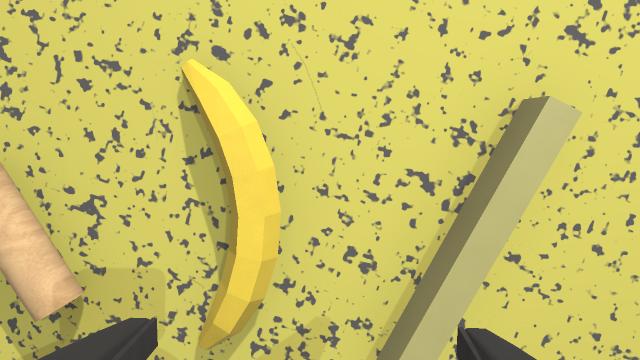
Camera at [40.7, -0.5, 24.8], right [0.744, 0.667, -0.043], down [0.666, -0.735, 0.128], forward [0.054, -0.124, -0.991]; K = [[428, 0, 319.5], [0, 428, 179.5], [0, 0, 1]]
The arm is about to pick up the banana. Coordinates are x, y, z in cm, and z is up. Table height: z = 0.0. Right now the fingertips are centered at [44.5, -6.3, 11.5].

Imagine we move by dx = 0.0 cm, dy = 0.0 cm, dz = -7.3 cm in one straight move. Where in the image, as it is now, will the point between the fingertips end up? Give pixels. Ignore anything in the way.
[316, 264]

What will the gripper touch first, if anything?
Nothing

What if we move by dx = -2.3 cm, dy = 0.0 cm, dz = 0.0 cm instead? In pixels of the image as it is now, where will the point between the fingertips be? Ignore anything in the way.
[252, 290]

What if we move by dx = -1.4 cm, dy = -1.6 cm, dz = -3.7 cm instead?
[261, 298]

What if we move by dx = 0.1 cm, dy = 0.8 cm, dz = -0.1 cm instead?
[324, 321]

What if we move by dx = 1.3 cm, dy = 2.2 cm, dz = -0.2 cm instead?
[379, 313]
